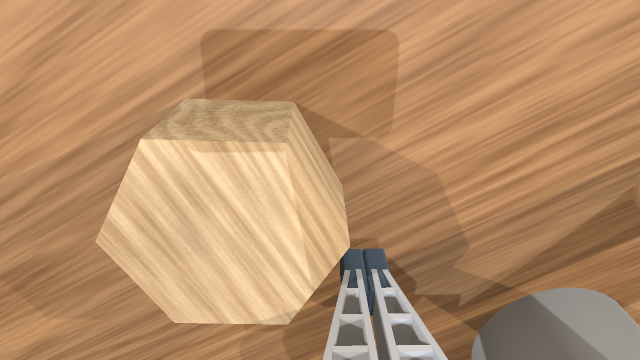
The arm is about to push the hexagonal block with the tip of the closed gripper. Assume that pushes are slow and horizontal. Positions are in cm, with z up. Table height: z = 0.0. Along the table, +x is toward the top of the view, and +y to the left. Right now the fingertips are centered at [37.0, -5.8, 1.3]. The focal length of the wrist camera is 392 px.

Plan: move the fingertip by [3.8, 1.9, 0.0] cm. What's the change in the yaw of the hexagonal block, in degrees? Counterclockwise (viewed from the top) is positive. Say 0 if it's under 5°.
28

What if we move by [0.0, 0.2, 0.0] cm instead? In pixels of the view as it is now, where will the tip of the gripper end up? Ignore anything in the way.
[357, 260]

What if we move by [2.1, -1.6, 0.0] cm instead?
[401, 220]

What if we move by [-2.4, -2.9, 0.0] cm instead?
[420, 301]
